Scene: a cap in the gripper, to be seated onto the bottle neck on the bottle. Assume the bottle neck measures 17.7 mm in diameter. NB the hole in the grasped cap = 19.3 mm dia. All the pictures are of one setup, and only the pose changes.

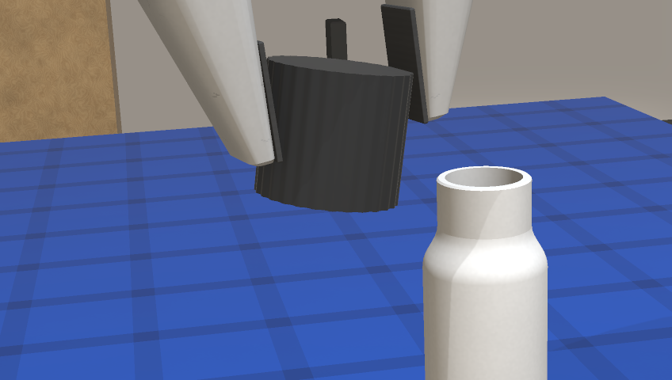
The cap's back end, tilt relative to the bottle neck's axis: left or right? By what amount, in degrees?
right, 8°
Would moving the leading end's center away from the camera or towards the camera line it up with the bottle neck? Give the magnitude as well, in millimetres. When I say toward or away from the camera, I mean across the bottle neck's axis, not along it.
away, 18 mm
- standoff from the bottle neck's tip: 2 mm

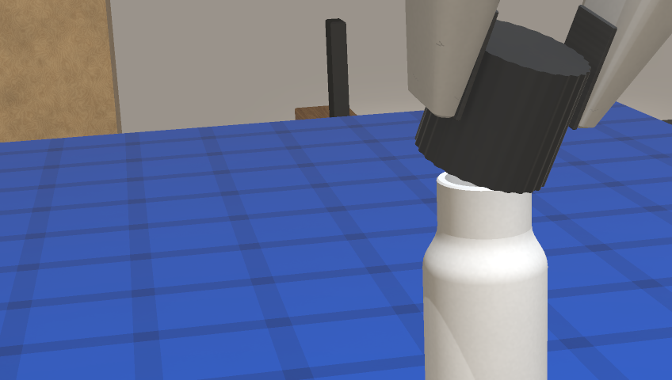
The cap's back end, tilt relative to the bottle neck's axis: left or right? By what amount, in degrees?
right, 19°
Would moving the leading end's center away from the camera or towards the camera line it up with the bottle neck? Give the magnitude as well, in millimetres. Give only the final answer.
away, 5 mm
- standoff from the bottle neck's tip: 5 mm

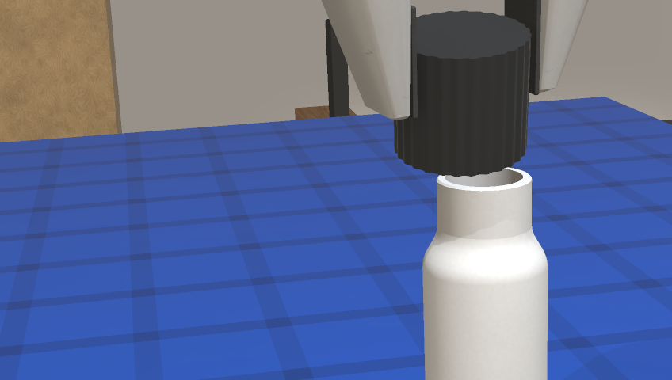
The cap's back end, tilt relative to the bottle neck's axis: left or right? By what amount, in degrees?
right, 1°
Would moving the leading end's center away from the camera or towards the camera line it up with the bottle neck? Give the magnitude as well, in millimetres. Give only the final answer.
towards, 3 mm
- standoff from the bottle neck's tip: 5 mm

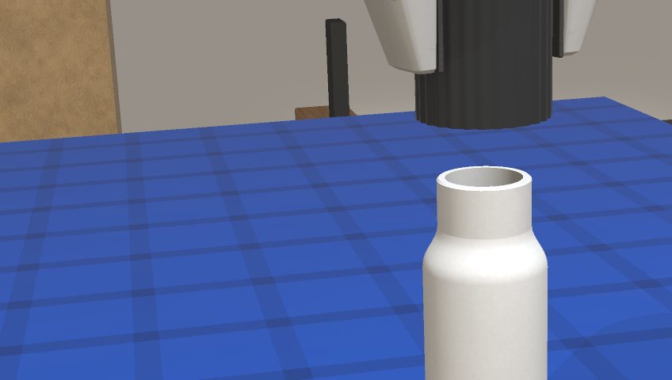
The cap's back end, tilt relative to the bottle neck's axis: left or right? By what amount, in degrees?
0°
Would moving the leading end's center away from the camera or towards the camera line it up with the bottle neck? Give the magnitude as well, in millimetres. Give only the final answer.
0 mm
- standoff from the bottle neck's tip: 12 mm
